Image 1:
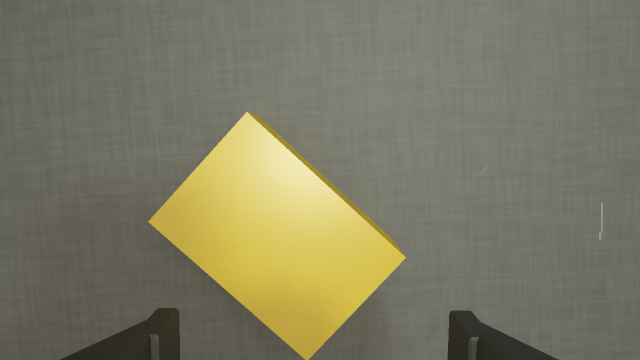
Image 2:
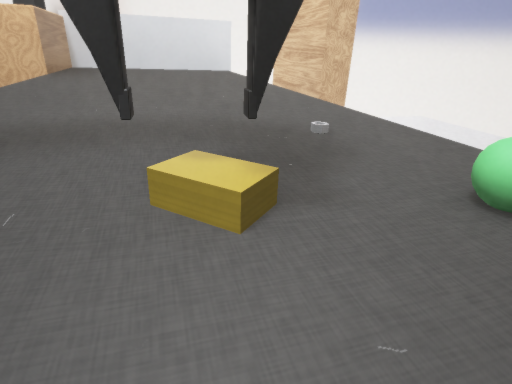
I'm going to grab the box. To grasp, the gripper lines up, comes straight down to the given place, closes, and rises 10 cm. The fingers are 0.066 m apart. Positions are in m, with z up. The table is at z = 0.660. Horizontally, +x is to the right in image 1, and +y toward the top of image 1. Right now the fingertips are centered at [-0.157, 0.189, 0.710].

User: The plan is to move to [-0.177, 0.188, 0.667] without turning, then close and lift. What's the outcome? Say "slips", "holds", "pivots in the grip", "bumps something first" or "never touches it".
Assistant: bumps something first
